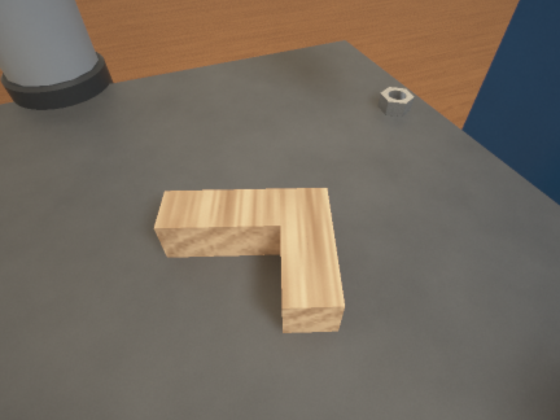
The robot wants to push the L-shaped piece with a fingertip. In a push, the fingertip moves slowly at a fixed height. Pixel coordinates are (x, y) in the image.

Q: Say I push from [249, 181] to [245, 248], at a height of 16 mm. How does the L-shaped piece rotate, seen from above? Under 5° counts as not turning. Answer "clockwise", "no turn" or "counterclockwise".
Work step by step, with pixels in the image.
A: In the image, it goes mostly down.
The center of mass is at [266, 239].
The push's line passes left of the center of mass.
Pushing down, left of the center of mass, turns it counterclockwise.
Answer: counterclockwise
